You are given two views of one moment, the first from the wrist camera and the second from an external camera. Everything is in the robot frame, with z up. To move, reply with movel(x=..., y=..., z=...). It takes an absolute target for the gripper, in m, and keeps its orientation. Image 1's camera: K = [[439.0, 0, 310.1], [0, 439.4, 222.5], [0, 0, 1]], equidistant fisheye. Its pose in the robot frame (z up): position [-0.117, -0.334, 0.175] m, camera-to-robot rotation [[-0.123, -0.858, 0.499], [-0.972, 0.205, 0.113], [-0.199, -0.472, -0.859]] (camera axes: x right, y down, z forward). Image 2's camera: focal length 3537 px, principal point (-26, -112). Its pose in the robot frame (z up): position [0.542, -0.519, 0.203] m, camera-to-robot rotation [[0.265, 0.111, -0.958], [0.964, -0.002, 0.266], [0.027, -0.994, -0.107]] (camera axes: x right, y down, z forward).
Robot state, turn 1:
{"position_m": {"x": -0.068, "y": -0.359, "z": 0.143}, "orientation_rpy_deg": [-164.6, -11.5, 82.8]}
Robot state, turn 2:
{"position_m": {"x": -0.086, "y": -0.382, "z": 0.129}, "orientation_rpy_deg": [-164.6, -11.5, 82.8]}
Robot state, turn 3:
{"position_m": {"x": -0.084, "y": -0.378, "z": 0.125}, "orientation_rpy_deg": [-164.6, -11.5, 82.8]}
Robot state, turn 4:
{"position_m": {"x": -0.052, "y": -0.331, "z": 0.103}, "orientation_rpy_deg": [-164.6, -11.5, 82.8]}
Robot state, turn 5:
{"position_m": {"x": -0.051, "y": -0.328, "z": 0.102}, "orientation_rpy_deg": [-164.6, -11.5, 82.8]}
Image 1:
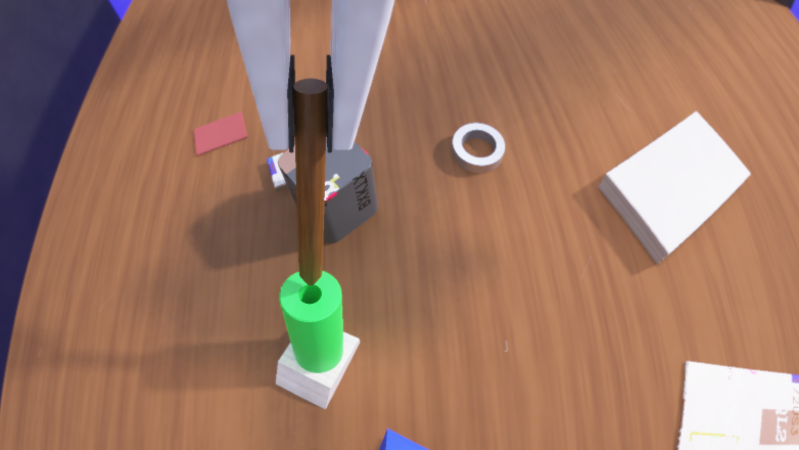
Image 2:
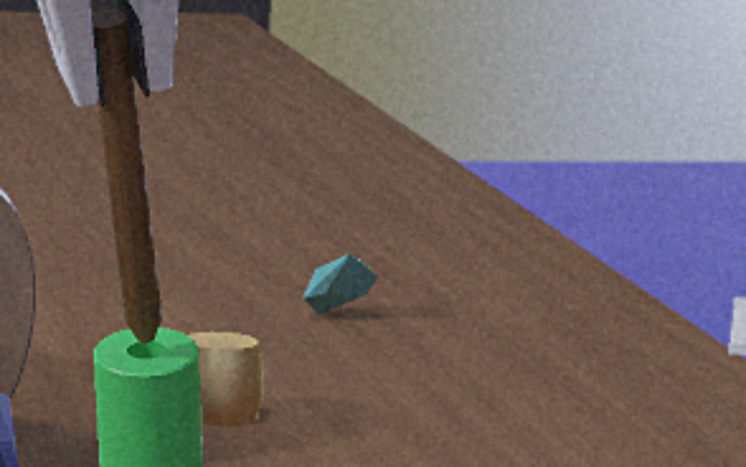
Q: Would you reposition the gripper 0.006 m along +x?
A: movel(x=-0.045, y=-0.328, z=0.102)
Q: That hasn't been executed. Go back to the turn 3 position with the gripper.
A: movel(x=-0.084, y=-0.378, z=0.125)
